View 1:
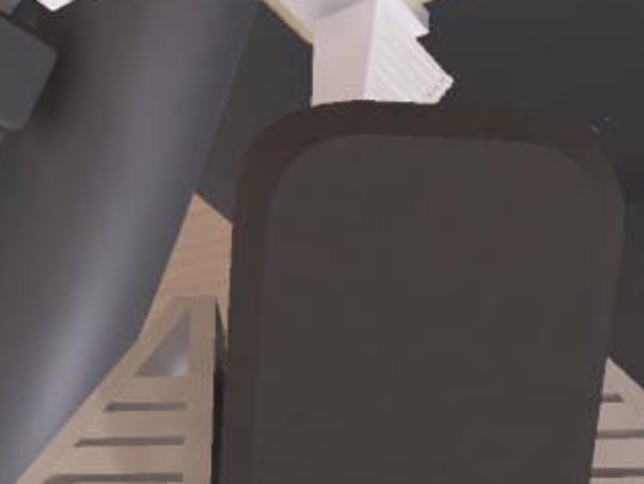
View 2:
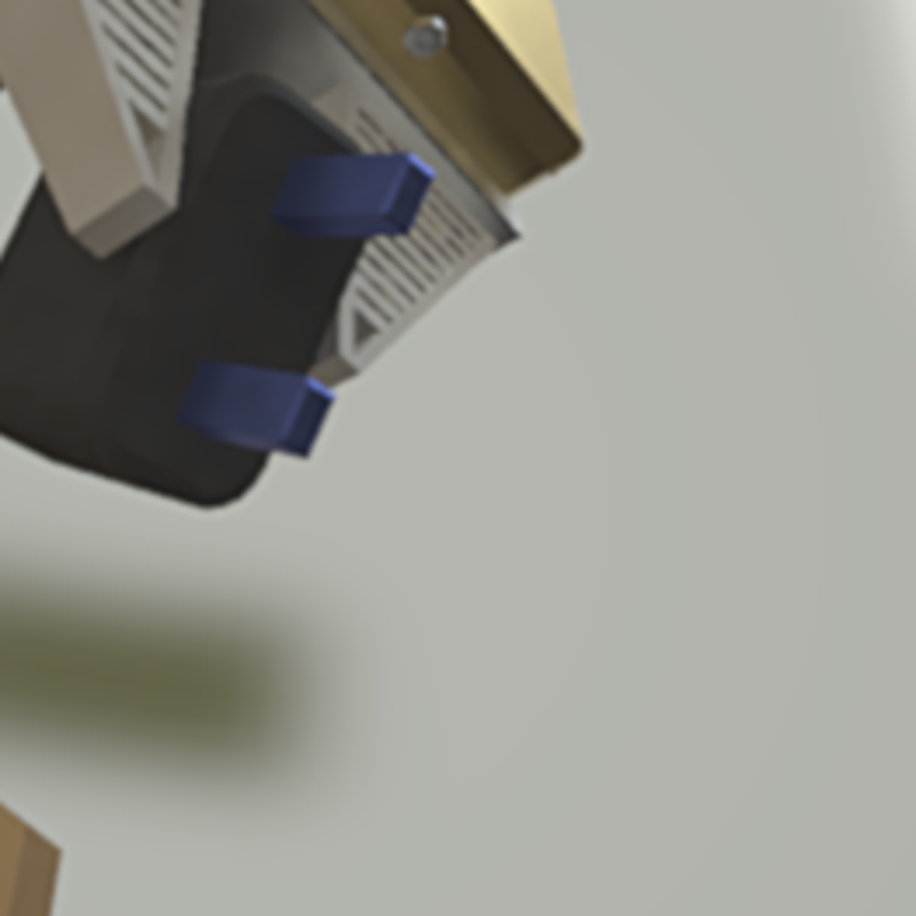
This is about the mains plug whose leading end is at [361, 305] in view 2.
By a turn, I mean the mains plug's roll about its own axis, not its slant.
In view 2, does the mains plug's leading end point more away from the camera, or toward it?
Toward
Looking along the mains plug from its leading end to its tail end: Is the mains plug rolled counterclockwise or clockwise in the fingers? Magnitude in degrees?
Counterclockwise, 5 deg
